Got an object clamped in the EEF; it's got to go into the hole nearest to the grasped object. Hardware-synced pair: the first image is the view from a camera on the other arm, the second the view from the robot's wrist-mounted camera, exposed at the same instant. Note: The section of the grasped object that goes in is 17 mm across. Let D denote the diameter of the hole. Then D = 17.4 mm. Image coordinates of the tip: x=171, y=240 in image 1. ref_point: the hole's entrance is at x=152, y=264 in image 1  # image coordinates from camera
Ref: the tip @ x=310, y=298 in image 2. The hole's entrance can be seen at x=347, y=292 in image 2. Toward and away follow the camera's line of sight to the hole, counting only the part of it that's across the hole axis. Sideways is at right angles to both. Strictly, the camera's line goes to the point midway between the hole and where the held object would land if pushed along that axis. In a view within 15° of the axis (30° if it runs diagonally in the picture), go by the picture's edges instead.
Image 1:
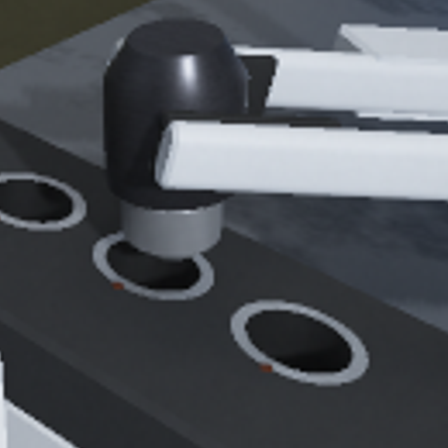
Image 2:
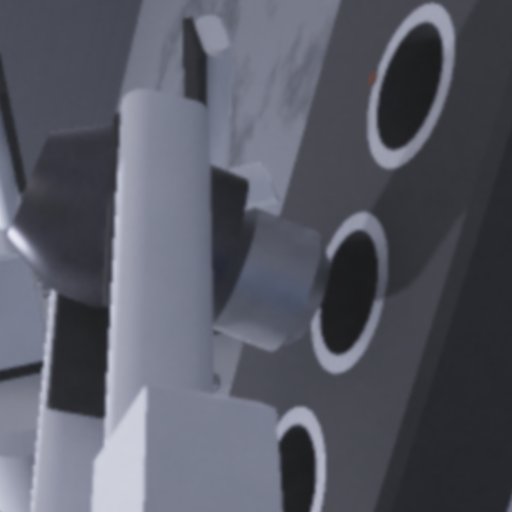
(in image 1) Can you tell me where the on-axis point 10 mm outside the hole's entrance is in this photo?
x=165, y=218
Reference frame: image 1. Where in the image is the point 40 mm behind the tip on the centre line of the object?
x=175, y=37
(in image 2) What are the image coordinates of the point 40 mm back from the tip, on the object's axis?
x=28, y=185
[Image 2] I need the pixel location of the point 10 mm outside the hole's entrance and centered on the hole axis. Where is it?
x=279, y=277
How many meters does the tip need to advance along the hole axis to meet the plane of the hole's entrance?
0.0055 m
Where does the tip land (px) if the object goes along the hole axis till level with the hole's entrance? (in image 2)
x=347, y=306
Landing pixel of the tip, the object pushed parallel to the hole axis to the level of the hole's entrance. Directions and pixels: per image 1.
x=164, y=265
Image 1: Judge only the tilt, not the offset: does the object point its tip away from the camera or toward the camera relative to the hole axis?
away
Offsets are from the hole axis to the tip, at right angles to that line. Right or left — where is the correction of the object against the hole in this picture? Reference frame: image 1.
Left
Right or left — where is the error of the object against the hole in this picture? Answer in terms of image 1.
Right
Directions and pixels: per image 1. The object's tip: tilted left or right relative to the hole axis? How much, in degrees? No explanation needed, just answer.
right, 11 degrees
